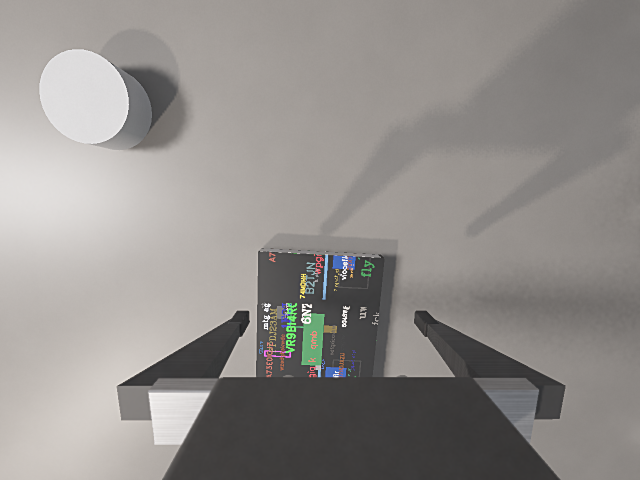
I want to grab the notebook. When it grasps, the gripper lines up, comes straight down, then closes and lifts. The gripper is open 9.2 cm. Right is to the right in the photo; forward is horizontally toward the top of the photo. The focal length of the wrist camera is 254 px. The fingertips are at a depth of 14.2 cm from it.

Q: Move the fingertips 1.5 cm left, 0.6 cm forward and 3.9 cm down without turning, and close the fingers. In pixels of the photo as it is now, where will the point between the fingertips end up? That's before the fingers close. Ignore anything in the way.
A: (307, 283)

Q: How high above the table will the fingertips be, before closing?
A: 0.5 cm

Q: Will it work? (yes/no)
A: no

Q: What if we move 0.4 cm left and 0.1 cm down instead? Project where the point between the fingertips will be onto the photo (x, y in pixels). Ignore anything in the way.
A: (325, 316)

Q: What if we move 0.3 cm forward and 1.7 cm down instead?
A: (330, 300)
